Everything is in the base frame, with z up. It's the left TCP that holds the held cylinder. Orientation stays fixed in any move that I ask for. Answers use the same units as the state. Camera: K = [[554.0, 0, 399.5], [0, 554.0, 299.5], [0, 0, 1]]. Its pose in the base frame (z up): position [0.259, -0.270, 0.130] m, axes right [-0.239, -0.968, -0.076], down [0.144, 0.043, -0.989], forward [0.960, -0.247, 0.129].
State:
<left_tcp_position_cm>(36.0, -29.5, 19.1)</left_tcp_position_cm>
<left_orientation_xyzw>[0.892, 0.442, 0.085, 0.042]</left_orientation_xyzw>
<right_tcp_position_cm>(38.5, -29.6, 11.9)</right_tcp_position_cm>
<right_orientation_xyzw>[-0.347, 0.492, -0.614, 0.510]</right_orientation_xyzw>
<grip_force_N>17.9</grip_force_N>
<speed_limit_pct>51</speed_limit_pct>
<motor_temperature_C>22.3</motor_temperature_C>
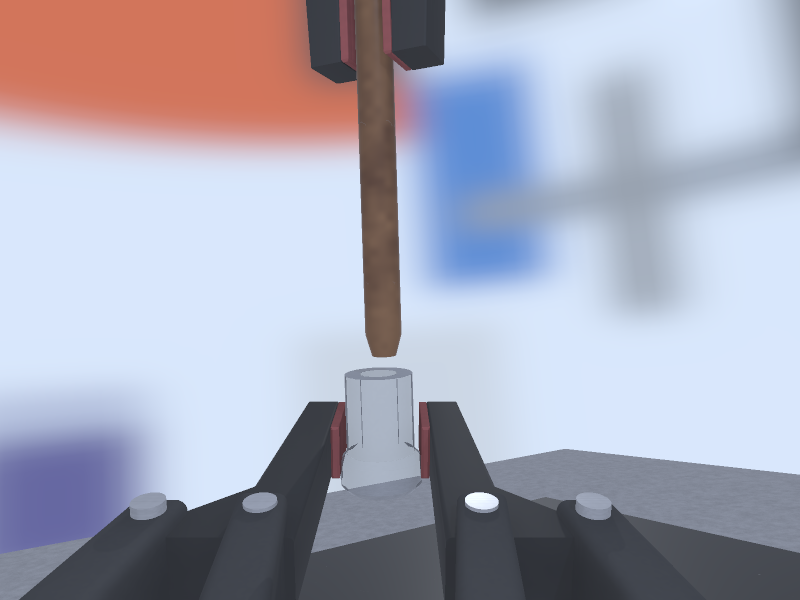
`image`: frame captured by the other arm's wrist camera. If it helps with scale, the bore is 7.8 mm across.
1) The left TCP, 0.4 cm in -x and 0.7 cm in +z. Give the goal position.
(35.6, -29.5, 19.8)
